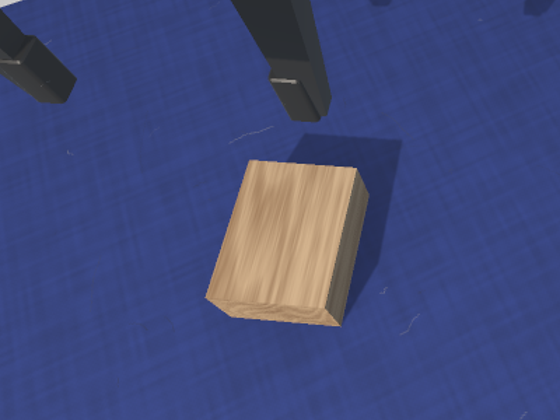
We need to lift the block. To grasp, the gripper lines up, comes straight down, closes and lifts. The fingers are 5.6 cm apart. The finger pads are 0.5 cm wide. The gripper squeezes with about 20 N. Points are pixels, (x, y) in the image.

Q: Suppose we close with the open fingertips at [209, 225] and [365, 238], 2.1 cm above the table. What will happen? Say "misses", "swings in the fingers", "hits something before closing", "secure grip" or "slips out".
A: secure grip
